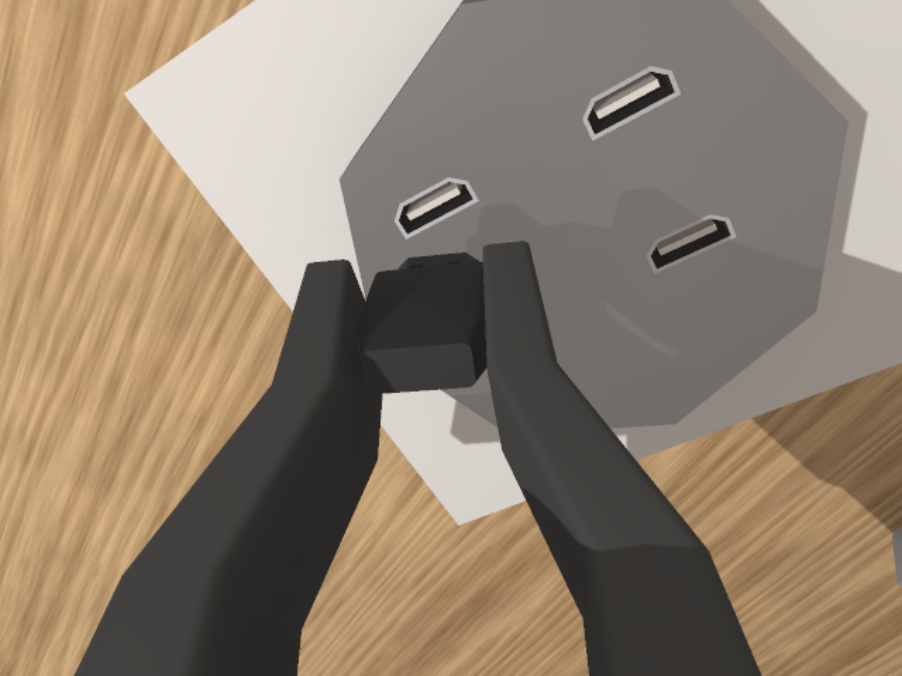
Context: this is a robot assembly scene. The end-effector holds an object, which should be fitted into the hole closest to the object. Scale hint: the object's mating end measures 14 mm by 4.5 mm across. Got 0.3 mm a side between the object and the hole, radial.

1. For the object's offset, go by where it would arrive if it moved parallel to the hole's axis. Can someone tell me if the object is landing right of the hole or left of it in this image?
It's landing right of it.

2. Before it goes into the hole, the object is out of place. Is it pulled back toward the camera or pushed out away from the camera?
Pushed out

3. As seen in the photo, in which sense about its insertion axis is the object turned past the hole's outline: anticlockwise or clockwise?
clockwise

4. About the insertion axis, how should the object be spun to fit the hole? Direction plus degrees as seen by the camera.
CCW 22°

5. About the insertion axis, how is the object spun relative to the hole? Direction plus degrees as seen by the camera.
CW 22°
